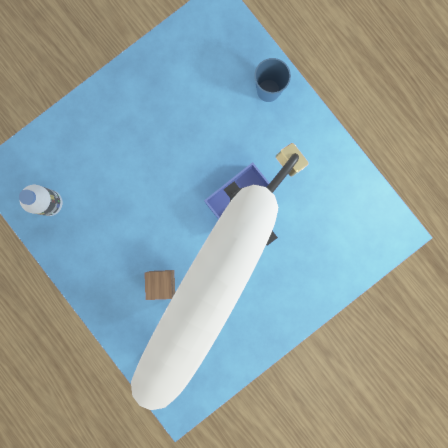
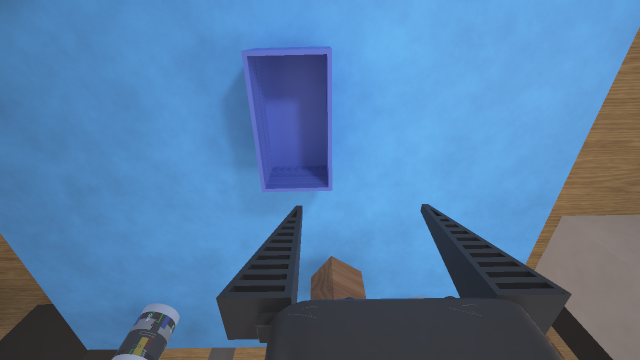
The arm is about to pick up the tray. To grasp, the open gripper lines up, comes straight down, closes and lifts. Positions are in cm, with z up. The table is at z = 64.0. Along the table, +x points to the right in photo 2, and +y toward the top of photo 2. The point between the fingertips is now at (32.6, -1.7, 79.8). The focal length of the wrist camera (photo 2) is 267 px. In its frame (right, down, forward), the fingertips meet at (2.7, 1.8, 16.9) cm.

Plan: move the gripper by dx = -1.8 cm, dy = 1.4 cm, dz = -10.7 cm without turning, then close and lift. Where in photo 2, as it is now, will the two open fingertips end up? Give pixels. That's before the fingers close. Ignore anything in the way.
(288, 133) and (366, 132)

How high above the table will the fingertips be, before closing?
5.0 cm

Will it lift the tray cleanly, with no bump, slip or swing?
Yes.
